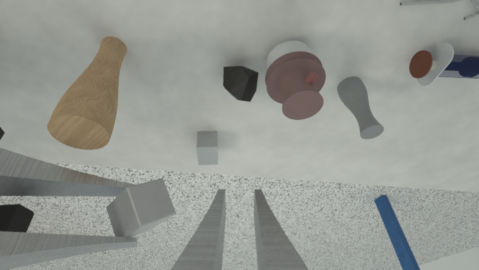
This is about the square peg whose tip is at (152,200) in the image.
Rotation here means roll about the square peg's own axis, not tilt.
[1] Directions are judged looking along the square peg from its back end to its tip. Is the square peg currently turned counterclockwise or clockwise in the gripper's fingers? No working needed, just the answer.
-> Clockwise
